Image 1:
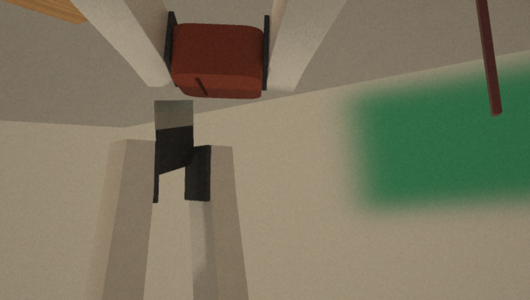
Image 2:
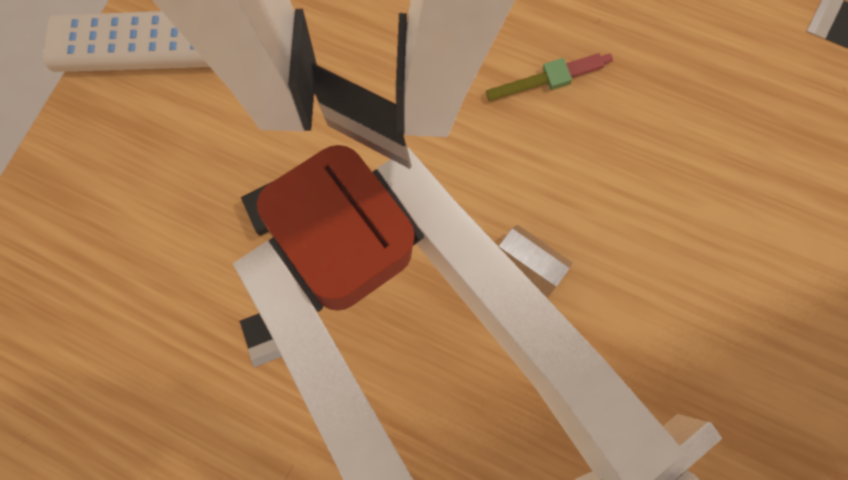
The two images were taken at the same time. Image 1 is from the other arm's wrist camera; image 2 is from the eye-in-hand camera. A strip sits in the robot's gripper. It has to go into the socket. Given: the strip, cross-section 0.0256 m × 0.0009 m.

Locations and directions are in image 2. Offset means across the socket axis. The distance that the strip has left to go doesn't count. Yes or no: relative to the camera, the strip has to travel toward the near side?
Yes
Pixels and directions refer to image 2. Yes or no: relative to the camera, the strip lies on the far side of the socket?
Yes
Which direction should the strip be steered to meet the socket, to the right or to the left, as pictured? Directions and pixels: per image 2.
It should be steered to the left.
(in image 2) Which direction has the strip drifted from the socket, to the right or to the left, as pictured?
It has drifted to the right.
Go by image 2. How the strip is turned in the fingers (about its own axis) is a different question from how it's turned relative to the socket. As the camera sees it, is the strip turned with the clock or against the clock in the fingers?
with
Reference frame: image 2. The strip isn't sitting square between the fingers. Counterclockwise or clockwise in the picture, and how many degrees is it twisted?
Clockwise, 32°
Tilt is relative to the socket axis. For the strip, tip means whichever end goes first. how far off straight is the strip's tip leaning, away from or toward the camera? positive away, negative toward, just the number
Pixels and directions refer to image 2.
-9°
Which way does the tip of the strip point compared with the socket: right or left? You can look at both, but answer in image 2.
Right
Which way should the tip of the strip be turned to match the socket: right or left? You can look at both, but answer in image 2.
Left
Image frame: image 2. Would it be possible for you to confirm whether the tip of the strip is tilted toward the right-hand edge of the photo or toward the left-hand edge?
It is tilted toward the right-hand edge.
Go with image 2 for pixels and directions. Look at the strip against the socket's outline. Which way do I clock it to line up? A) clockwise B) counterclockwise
A
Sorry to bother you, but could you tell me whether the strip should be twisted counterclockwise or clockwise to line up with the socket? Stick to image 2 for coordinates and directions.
Clockwise
